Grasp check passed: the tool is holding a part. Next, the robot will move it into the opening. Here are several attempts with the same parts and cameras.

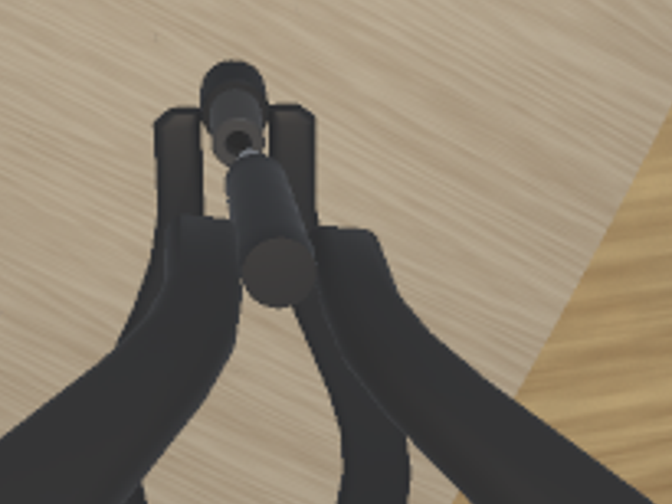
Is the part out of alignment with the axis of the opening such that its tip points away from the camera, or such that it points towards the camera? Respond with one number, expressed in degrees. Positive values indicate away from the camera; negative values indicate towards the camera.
7
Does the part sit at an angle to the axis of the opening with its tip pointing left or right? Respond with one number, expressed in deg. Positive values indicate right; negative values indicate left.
-2
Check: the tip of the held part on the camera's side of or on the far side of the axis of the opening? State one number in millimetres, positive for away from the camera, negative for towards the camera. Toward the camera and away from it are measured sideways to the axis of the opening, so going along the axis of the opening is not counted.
1

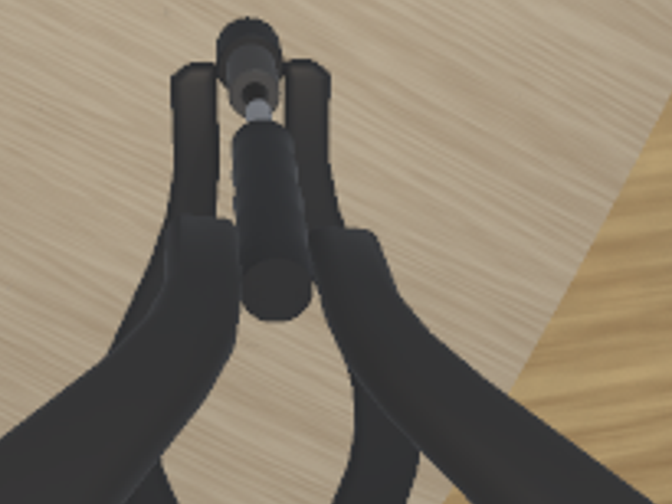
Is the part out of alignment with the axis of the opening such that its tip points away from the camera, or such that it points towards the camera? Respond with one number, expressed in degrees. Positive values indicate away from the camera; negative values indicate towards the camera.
-3
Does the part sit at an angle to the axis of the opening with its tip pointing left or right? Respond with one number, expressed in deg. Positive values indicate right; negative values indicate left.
1
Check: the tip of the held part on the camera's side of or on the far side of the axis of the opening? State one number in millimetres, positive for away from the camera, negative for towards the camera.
-1

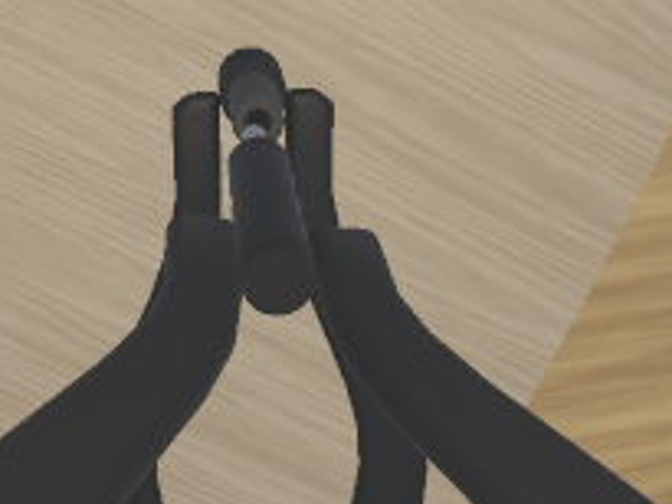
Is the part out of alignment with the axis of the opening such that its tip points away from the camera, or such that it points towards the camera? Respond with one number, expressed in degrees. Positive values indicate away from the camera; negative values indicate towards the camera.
0
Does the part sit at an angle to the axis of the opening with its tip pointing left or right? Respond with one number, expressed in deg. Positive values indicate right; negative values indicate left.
0
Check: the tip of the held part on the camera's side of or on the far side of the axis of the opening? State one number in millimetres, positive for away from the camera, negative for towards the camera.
0

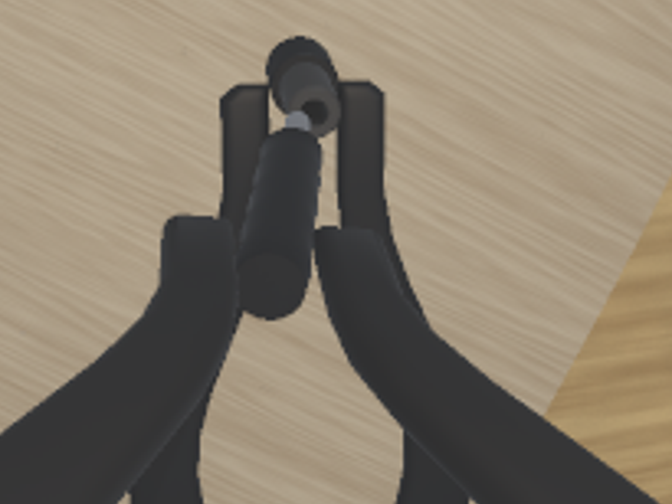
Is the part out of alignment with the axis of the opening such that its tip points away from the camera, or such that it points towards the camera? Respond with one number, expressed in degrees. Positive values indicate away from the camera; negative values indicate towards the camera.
0
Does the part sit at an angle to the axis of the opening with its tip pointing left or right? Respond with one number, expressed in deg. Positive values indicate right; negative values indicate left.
8

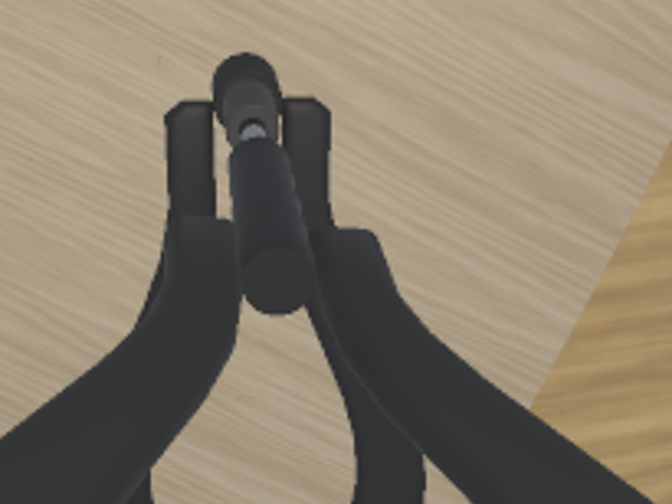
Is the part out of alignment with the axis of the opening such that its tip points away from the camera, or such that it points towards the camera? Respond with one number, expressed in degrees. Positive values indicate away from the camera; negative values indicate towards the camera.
0
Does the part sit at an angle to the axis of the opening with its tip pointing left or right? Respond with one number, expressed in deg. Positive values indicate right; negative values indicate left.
0
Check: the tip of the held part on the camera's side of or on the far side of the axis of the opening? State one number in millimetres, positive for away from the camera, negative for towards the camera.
0

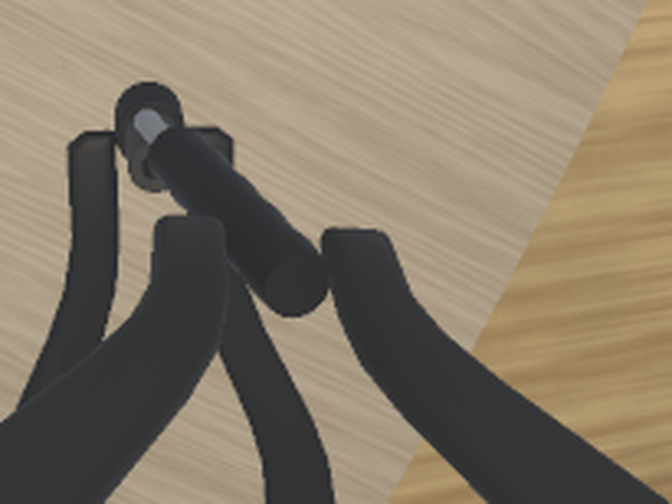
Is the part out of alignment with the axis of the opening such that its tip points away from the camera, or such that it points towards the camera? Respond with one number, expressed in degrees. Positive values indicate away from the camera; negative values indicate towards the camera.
-5
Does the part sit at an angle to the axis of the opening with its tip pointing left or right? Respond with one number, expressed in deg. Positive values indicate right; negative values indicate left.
-15
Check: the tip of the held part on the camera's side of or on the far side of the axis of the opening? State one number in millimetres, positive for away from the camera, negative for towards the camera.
-7

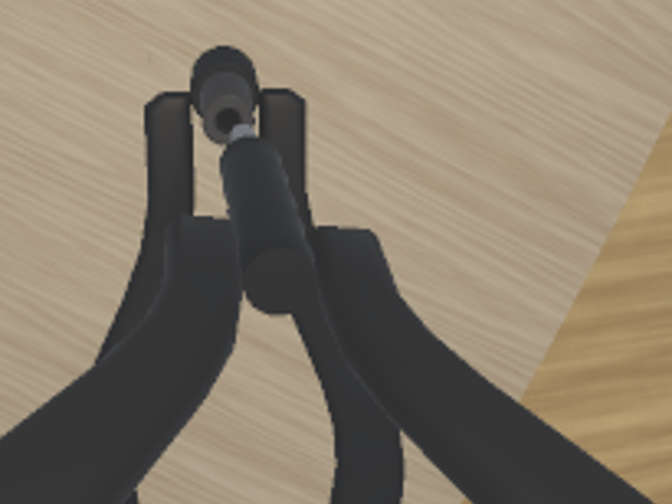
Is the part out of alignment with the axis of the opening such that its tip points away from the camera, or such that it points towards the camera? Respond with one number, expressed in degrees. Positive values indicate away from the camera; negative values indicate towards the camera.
-1
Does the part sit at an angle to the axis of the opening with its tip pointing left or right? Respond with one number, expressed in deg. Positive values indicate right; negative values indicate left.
-2
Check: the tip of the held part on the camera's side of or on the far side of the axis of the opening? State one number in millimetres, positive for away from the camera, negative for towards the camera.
0

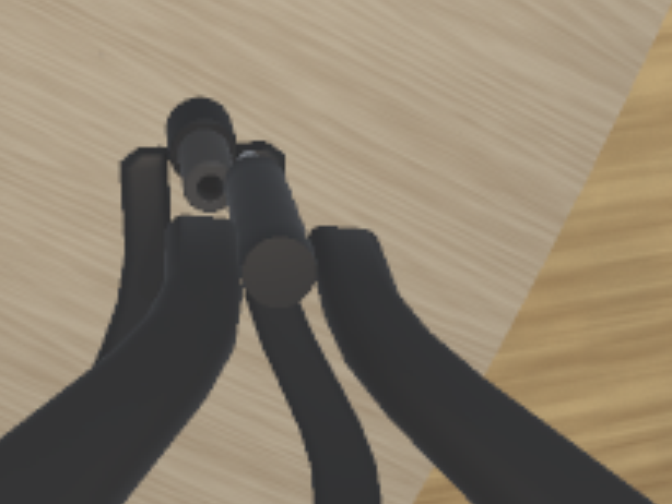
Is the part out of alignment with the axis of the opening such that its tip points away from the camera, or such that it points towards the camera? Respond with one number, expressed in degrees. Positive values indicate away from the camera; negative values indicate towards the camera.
8
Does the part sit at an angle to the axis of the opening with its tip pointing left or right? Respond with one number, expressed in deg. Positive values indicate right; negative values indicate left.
0
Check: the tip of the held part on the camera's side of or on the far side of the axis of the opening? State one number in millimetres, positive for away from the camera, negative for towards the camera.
-3
